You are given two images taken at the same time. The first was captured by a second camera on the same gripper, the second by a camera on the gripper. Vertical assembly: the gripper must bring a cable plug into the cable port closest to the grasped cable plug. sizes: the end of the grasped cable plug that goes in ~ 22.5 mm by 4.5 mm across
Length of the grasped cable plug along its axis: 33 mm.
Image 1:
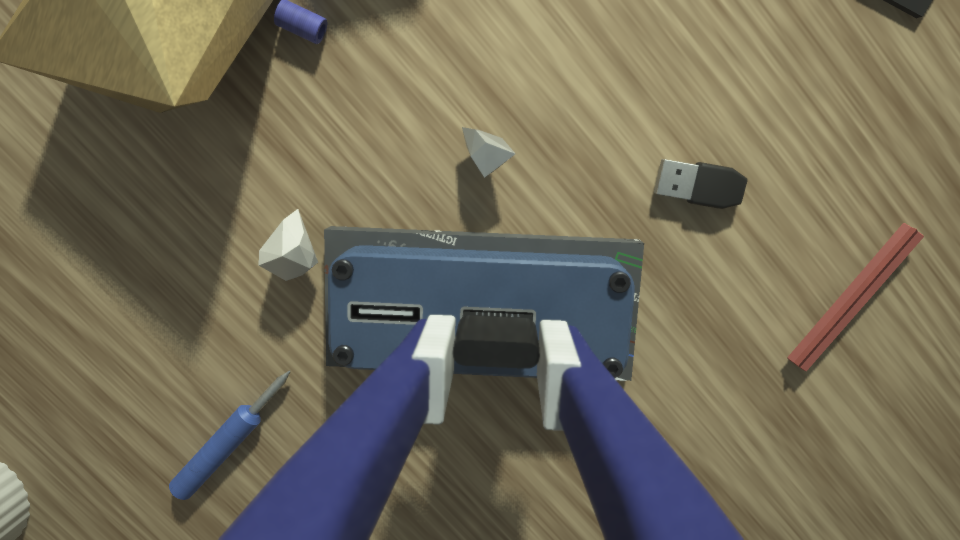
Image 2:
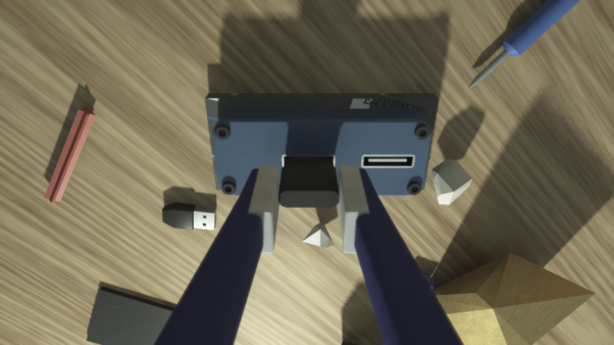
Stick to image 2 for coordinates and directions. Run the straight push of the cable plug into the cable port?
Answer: Yes. It's lined up and straight, so push it straight in.

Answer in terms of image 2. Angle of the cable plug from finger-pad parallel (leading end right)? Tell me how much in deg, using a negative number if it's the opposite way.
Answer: 0
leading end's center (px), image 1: (497, 319)
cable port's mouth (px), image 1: (497, 318)
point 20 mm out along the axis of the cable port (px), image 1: (497, 337)
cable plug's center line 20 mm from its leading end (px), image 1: (496, 338)
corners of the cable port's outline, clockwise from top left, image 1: (463, 309), (533, 312), (532, 327), (462, 324)
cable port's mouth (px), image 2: (308, 161)
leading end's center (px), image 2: (308, 162)
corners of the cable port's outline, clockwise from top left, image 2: (283, 156), (333, 156), (332, 166), (284, 166)
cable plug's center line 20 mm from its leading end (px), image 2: (308, 183)
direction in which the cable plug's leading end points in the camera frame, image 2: [0.00, -0.47, 0.88]
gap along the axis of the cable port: 1.2 mm
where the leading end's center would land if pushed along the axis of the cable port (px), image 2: (308, 161)
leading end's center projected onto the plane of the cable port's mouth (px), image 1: (497, 318)
